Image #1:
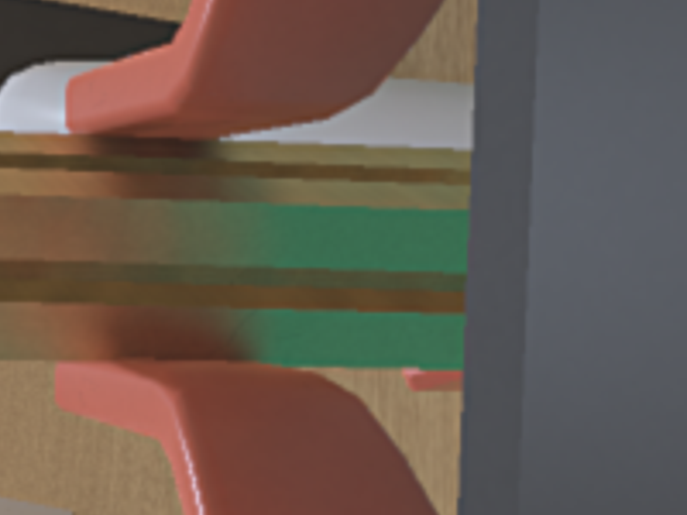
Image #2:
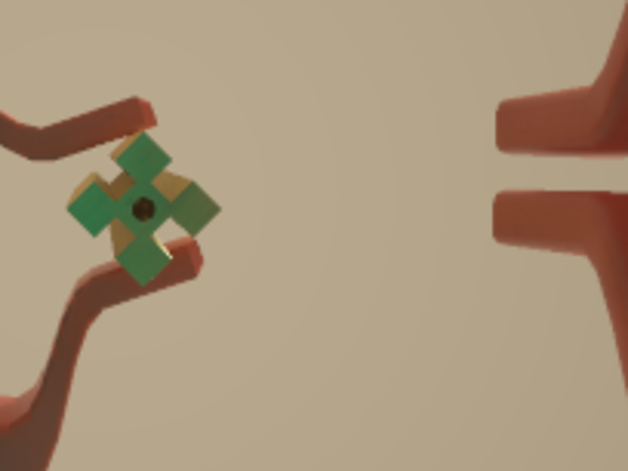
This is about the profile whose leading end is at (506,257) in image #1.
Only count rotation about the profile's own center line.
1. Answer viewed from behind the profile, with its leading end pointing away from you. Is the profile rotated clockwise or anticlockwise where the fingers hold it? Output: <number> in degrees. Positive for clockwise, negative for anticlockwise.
26
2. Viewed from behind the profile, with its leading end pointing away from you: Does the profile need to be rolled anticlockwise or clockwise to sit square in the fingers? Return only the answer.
Anticlockwise
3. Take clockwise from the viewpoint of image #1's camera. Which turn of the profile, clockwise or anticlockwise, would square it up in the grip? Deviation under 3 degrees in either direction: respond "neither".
Anticlockwise
